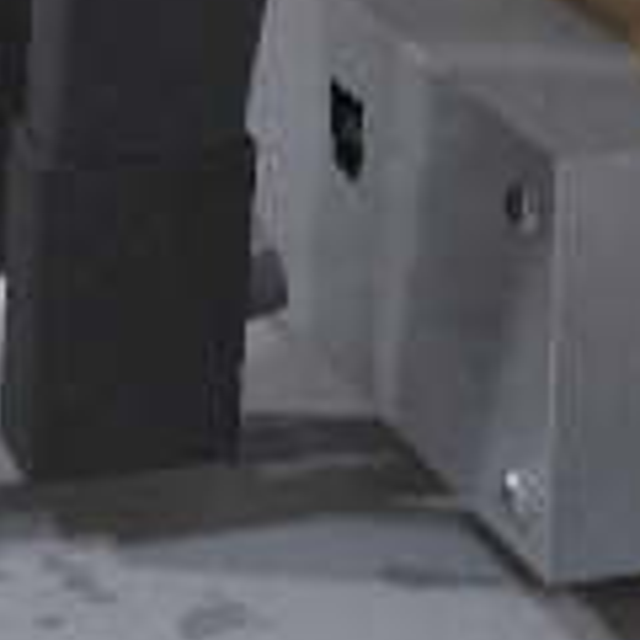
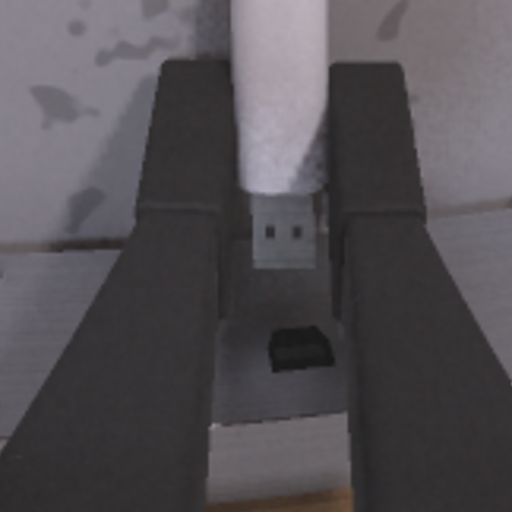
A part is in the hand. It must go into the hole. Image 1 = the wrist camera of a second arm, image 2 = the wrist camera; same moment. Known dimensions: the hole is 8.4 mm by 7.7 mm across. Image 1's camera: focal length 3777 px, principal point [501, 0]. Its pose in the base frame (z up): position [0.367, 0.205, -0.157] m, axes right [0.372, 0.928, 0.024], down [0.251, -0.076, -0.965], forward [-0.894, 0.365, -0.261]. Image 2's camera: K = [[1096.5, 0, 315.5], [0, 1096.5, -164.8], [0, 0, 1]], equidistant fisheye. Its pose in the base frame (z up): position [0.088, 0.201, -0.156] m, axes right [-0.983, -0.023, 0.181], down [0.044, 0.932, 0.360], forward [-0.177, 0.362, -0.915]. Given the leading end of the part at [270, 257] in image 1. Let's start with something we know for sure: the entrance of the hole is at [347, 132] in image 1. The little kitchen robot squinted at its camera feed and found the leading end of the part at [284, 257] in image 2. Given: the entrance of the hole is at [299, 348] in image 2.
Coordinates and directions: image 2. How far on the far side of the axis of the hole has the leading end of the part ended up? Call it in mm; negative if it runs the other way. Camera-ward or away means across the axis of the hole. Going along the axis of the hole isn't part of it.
10.5
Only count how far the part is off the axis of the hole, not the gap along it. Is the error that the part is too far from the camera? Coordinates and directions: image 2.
Yes
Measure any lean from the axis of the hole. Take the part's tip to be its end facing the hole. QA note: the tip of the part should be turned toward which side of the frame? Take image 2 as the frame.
Left
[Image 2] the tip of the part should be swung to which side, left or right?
left
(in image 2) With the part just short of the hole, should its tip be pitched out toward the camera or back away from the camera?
Back away from the camera
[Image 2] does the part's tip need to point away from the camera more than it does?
yes
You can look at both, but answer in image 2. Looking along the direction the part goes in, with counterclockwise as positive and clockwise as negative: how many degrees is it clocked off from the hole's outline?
-9°
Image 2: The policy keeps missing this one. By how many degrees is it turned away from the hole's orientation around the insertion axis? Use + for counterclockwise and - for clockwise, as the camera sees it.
-9°
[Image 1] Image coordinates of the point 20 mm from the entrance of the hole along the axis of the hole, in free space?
[127, 153]
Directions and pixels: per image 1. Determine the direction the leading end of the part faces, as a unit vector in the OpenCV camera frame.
[0.90, -0.33, 0.26]
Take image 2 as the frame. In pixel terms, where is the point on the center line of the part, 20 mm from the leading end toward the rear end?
[281, 122]
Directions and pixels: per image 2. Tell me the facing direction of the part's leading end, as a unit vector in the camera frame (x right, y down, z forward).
[0.01, 1.00, 0.09]
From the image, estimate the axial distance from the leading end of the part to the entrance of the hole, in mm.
7.1
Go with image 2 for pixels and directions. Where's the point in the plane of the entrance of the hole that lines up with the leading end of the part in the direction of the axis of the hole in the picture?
[283, 293]
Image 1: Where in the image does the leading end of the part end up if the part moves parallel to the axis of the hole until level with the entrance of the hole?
[346, 249]
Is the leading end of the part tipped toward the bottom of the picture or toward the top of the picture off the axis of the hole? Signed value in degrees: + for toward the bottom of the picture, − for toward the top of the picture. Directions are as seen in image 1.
-15
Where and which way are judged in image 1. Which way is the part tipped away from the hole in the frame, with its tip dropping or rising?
rising
